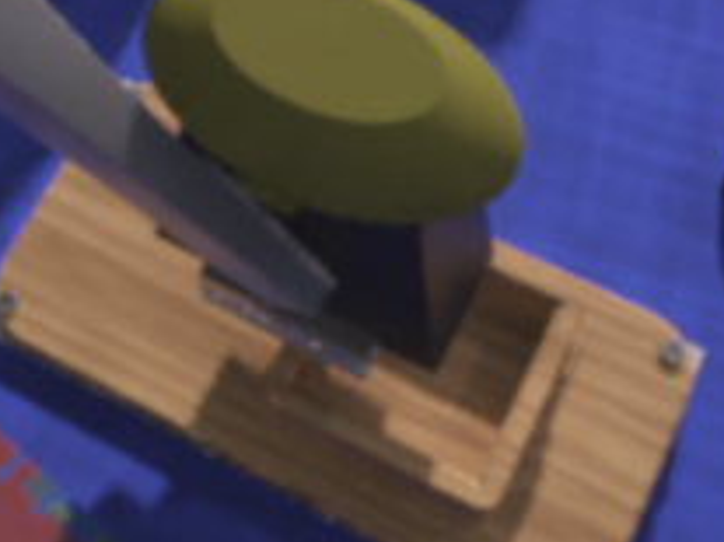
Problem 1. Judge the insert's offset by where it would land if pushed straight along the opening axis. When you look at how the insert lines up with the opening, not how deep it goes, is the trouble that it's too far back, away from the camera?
Yes
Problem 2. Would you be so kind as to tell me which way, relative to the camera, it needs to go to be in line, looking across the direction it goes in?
Toward the camera
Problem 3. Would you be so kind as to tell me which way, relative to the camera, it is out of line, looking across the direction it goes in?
Away from the camera
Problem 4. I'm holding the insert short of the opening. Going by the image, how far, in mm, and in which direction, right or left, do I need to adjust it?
20 mm, right
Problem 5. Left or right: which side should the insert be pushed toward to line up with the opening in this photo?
right
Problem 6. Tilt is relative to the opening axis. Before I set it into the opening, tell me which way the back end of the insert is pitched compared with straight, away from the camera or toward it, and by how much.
Away from the camera by 2°
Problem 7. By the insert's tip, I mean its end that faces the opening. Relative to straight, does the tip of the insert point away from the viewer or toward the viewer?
toward
